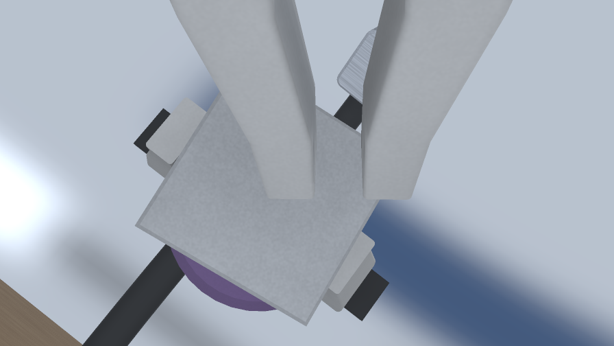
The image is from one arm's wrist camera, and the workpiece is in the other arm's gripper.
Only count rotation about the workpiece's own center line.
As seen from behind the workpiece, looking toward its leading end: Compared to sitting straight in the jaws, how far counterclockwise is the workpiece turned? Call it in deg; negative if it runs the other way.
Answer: -6.7
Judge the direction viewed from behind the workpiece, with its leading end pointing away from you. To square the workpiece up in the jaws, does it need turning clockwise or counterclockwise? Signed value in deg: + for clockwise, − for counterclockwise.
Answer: -6.7
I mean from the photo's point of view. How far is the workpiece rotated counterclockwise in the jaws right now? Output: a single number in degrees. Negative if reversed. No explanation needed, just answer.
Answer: 6.7
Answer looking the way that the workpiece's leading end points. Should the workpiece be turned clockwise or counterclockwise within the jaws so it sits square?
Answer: Counterclockwise
